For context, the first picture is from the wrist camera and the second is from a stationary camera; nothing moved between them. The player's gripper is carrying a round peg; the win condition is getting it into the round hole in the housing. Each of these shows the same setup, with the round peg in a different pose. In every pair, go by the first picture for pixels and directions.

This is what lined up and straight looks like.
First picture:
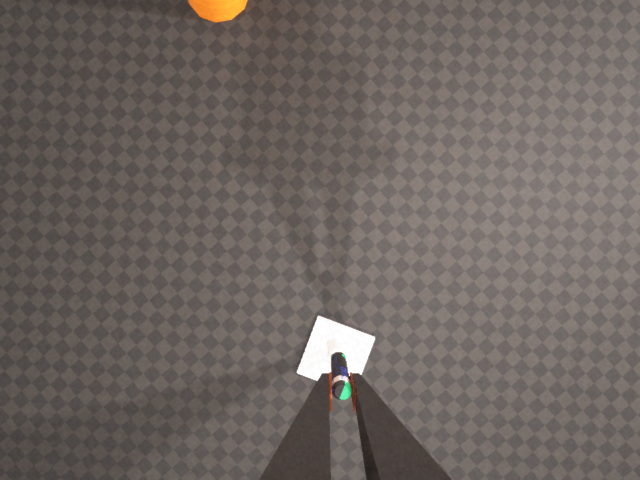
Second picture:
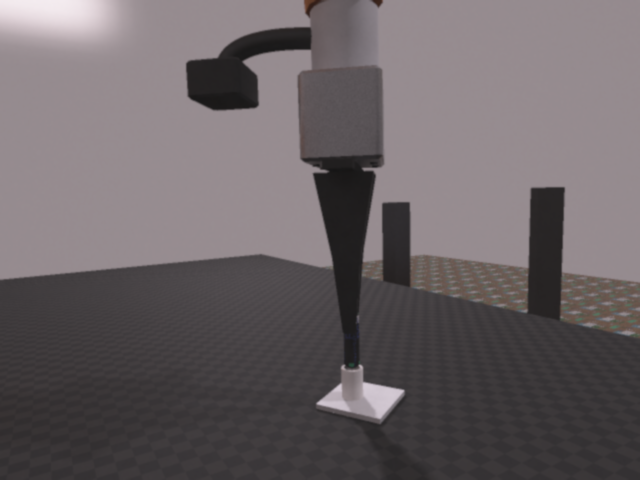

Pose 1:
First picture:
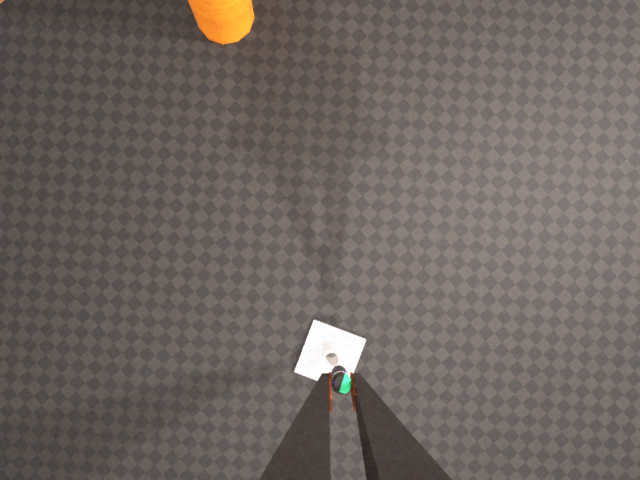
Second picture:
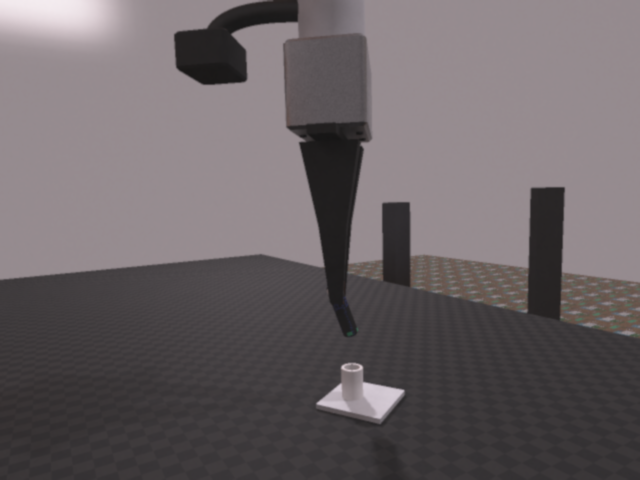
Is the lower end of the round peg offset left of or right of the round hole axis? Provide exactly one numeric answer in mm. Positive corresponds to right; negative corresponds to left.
5
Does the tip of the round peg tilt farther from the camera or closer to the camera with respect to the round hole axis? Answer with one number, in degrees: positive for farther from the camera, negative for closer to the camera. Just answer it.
19
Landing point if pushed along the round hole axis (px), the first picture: (337, 359)

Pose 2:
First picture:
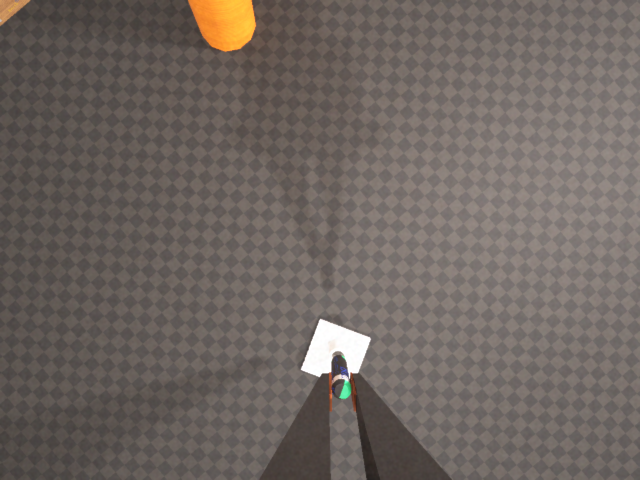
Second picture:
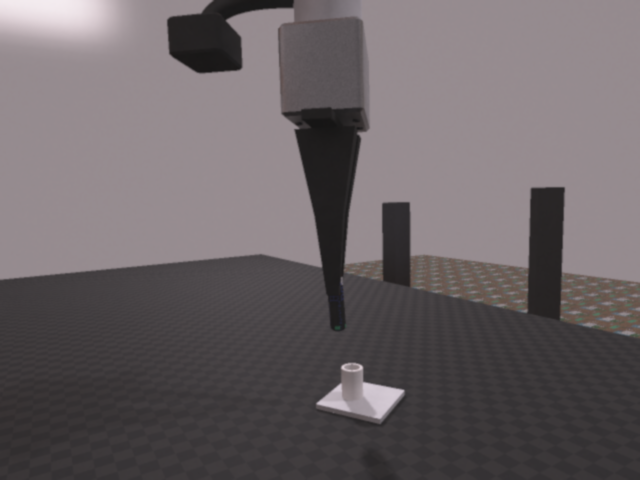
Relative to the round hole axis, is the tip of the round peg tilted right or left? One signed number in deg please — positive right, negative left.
0
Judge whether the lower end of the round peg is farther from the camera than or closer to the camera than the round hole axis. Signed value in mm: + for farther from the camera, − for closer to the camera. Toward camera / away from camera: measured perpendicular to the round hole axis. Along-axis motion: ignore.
-9
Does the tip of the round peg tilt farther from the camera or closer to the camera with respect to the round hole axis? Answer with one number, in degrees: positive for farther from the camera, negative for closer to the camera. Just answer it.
3
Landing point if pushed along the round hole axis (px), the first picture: (337, 346)

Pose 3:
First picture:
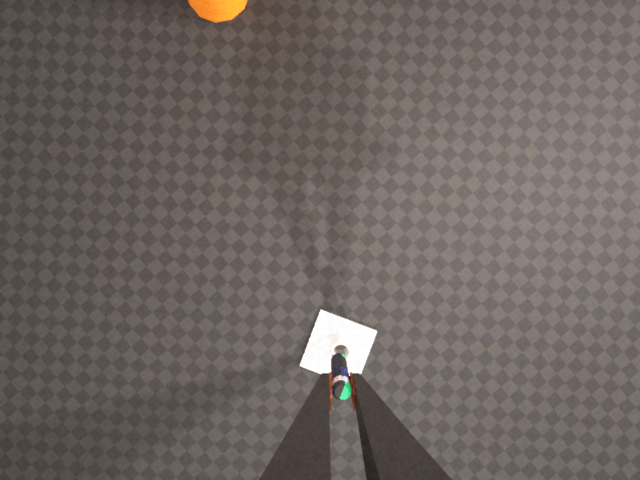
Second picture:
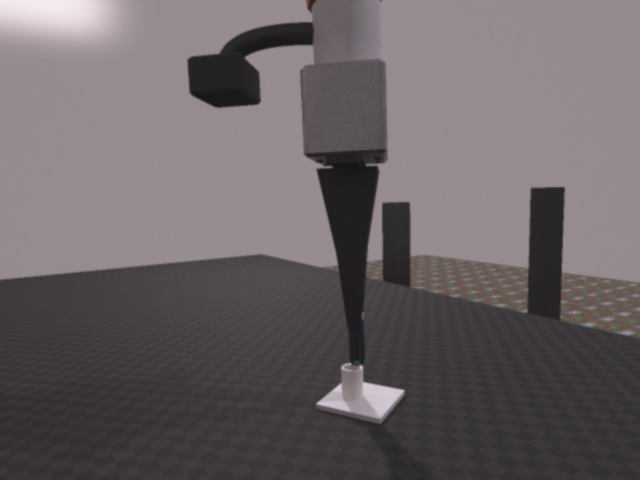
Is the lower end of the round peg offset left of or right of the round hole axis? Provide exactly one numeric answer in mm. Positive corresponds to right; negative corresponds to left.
-2
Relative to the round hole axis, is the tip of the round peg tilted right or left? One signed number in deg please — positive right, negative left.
0
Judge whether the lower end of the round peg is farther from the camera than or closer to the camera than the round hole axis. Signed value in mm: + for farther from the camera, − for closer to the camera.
4
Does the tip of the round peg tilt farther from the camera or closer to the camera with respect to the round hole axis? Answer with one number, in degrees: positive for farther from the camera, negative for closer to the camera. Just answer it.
1
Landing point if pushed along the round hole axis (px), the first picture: (338, 357)

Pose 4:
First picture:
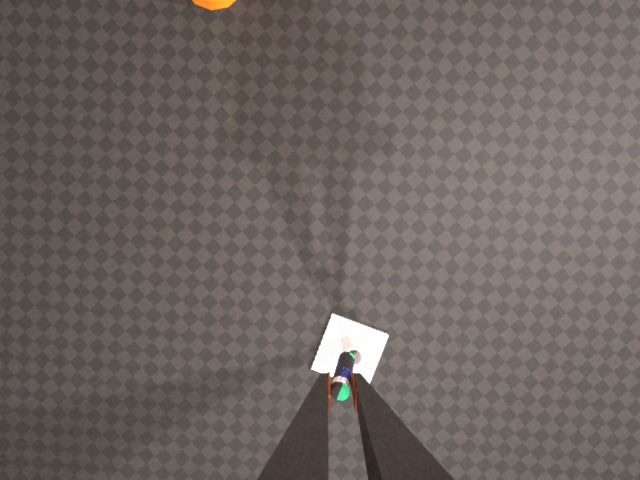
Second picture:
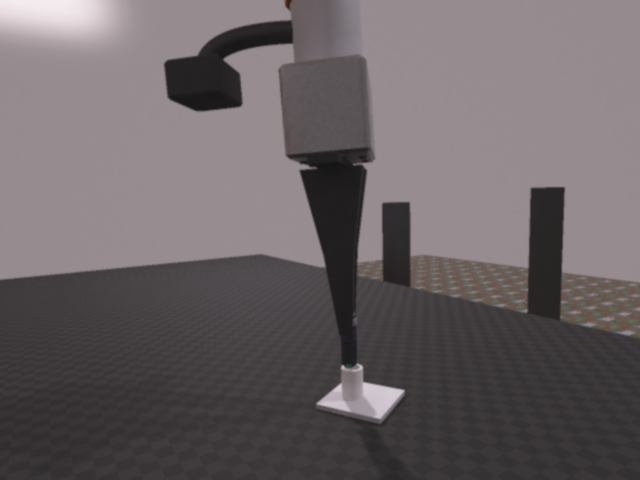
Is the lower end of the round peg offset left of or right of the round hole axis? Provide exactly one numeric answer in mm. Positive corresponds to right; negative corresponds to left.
-5
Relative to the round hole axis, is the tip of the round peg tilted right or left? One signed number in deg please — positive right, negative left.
11
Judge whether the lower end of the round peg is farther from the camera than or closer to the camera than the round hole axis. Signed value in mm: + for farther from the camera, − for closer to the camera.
-2
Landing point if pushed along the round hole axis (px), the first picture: (346, 355)

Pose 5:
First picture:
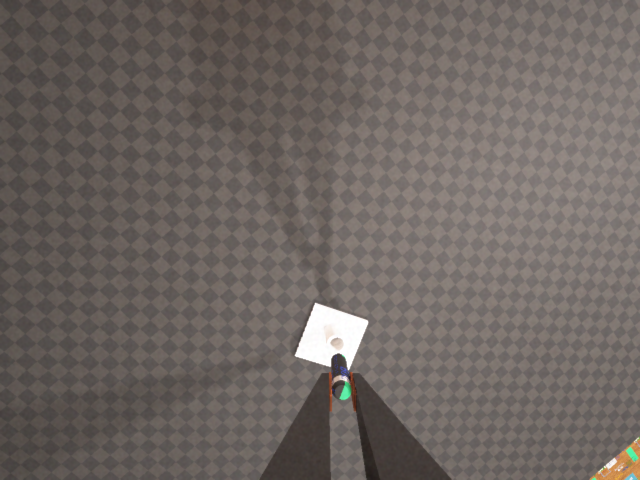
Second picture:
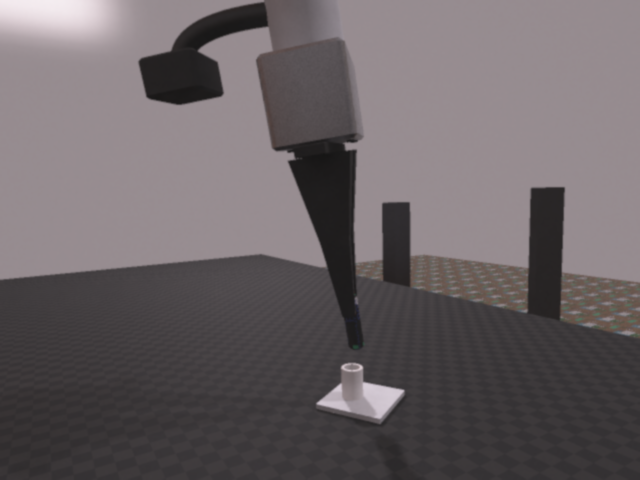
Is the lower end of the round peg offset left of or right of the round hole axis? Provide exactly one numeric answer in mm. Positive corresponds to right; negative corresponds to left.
-2
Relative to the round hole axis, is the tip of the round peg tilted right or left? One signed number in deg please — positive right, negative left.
4
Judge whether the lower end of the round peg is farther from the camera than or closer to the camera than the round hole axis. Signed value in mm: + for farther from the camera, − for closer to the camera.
3
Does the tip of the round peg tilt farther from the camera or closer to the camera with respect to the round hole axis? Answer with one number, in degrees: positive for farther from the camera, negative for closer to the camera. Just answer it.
8
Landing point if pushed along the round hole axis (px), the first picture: (335, 349)
